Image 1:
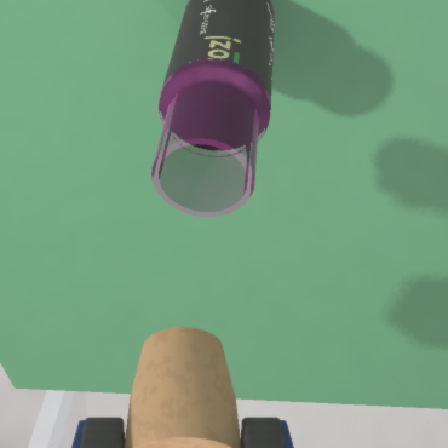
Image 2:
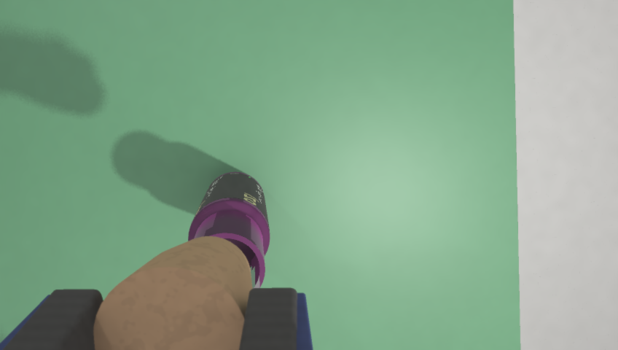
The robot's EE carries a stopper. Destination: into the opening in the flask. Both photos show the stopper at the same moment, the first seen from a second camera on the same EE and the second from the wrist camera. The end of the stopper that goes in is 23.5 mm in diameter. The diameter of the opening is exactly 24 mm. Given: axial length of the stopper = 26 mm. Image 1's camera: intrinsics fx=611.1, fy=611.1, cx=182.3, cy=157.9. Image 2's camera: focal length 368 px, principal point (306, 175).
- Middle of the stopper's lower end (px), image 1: (182, 348)
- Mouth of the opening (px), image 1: (202, 179)
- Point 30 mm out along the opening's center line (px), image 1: (188, 265)
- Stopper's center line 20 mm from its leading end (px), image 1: (182, 434)
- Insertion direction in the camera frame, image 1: [0.13, -0.63, 0.76]
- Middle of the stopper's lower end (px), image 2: (210, 275)
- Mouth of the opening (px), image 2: (224, 271)
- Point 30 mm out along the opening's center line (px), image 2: (217, 321)
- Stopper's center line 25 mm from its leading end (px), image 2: (172, 337)
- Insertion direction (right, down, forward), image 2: [-0.15, -0.19, 0.97]
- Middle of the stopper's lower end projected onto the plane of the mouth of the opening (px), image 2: (222, 221)
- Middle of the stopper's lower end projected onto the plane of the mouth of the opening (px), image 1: (201, 227)
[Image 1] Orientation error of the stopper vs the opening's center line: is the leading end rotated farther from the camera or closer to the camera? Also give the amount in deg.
Closer, 3 deg
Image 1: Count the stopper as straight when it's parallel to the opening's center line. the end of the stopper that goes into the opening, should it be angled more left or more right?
right
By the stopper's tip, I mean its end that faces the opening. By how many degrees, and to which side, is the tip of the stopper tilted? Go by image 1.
8° to the left
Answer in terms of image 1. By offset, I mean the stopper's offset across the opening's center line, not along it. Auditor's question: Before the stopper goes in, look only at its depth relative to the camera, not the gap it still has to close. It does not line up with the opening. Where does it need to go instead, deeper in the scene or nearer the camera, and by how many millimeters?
Nearer the camera, 18.1 mm
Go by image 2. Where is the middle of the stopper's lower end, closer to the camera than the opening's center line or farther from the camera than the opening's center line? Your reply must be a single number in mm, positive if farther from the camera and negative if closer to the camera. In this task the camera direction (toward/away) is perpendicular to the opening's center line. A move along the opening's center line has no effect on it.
-17.7
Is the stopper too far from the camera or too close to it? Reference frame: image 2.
Too close to the camera, by 17.7 mm.
